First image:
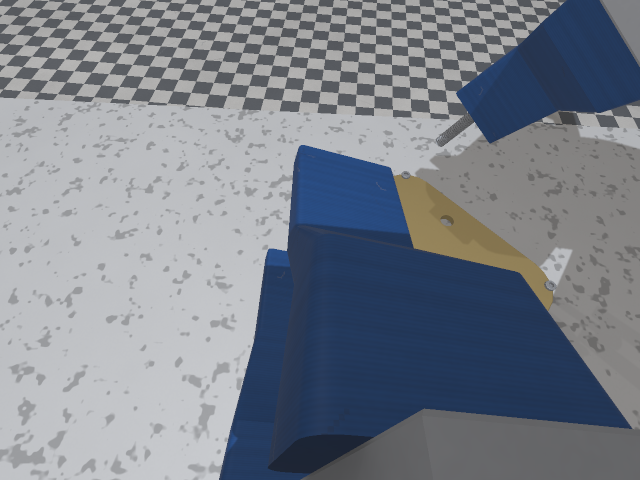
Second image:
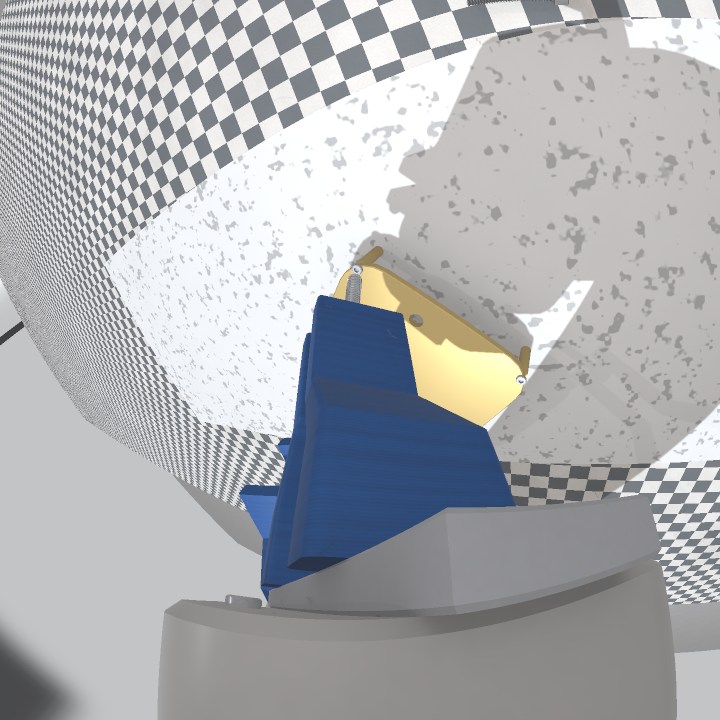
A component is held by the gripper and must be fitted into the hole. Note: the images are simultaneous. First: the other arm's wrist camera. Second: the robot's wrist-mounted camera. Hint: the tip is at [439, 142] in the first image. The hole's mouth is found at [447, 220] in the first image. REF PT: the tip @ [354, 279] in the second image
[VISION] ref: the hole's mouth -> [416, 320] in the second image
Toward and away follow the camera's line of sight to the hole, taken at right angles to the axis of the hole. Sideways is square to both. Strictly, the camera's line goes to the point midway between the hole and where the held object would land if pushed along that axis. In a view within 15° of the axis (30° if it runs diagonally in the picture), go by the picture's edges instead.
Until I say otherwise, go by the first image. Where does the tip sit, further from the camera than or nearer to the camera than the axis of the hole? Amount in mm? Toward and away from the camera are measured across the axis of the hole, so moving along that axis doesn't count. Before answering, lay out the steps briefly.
The first image: tip at [439, 142], hole at [447, 220]
The second image: tip at [354, 279], hole at [416, 320]
Let g be the gap along the axis, d the offset away from the first image's camera, and s the offset to the right in the first image
s ≈ -19.3 mm
In the first image it looks 30.0 mm out along the axis: 0.63 g + 0.77 d + 0.07 s = 30.0
In the second image it looks -0.9 mm out along the axis: 0.6 g - 0.77 d - 0.24 s = -0.9
Solving: g = 21.0 mm, d = 23.5 mm
Final answer: further, 23.5 mm

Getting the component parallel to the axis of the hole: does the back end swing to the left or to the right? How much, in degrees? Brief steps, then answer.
Tip at [439, 142]
10 mm back along its center line: [454, 130]
If it were straight, that would be at [446, 125]
The difference has a component of 9.1 px to the right
At about 2.3 px/mm, that's 9.1 / 2.3 = 4.0 mm
Its back end leans asin(4.0 / 10) = 24° that way, so its tip points to the left
Final answer: left, 24°
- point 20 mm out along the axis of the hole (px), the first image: [462, 194]
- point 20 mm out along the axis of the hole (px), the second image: [398, 347]
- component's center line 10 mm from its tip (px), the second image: [353, 295]
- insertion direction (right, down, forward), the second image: [0.46, -0.57, 0.69]
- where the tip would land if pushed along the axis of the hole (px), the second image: [378, 257]
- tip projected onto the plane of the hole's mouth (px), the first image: [426, 172]

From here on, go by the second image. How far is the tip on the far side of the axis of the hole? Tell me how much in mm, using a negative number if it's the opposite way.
-12.5

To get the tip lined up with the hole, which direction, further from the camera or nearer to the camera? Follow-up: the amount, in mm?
further, 12.5 mm
